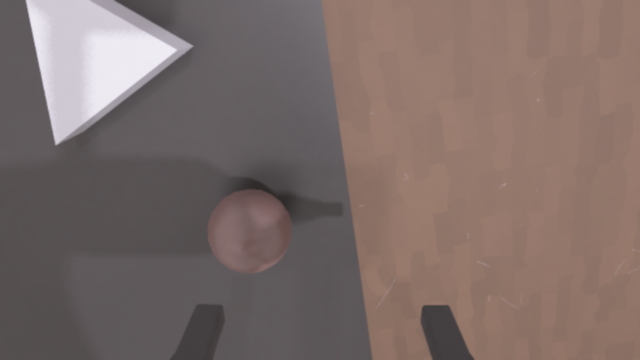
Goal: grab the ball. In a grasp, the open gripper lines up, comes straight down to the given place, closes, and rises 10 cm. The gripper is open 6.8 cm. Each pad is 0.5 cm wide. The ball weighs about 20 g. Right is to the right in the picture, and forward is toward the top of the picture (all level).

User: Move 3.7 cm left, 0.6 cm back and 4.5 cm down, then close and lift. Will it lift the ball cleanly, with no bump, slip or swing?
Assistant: No

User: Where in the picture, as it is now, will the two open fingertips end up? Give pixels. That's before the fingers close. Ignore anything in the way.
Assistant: (167, 253) and (315, 254)

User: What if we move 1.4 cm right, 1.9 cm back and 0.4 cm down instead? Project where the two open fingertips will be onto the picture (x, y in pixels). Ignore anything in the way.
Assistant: (268, 345) and (450, 346)

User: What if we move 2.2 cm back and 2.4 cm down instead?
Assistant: (243, 312) and (402, 312)

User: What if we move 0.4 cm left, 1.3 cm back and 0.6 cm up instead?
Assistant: (211, 354) and (408, 355)

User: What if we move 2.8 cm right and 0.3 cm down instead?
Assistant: (305, 308) and (498, 308)

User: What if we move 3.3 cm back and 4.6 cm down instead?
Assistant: (253, 298) and (391, 299)

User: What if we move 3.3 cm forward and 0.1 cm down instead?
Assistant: (214, 230) and (431, 230)

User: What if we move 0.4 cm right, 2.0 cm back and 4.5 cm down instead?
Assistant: (259, 279) and (402, 279)
